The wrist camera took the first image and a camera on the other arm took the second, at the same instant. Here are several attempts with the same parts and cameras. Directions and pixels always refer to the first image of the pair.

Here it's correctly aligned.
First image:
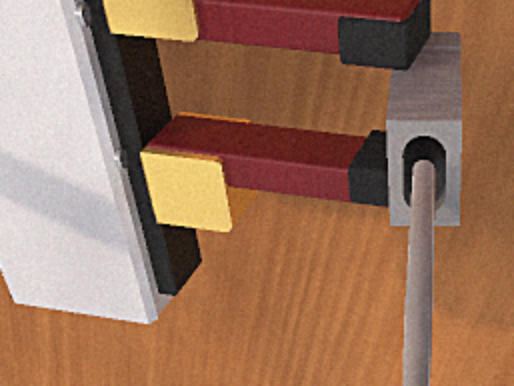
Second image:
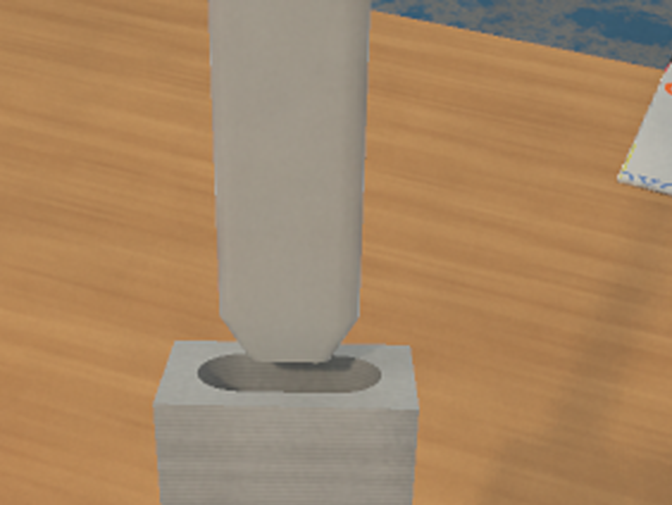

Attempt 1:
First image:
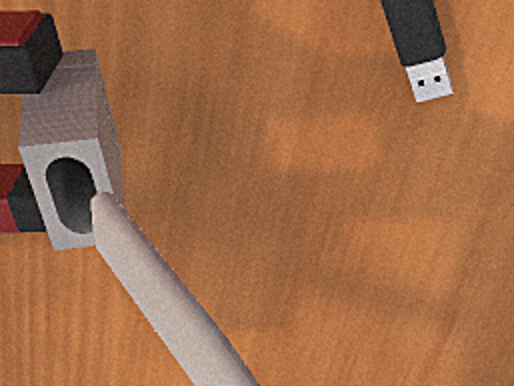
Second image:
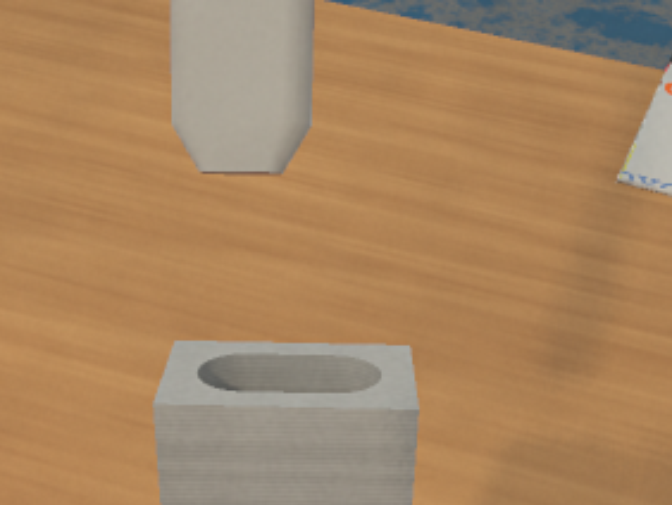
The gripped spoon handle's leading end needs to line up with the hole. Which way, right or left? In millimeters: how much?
Left, 4.3 mm
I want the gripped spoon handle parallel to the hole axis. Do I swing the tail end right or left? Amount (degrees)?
Left, 18 deg
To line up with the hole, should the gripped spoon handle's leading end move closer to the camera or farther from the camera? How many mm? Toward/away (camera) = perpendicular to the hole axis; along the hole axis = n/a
Farther, 5.8 mm
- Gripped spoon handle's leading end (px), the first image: [98, 214]
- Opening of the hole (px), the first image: [75, 196]
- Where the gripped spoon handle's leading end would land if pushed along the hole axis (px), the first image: [97, 172]

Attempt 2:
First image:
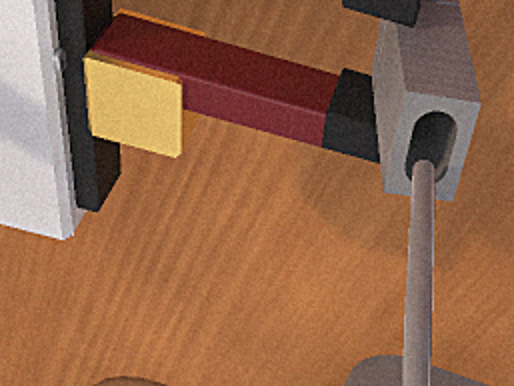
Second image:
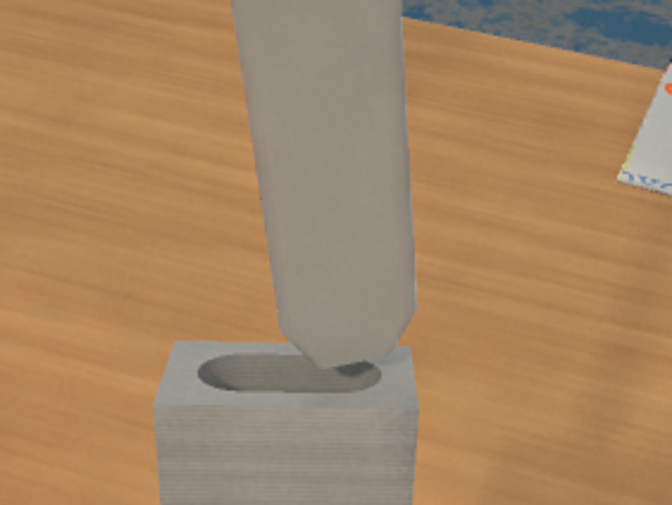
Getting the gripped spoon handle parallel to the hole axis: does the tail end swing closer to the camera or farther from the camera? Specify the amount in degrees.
Farther, 9 deg
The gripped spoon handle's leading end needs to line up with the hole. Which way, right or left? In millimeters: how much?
Right, 2.2 mm
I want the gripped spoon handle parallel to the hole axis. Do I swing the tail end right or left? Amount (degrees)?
Right, 5 deg
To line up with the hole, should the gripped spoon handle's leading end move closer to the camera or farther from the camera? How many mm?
Closer, 5.4 mm
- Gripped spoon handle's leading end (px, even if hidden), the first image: [424, 179]
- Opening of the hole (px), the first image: [430, 149]
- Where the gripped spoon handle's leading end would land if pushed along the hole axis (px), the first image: [423, 173]
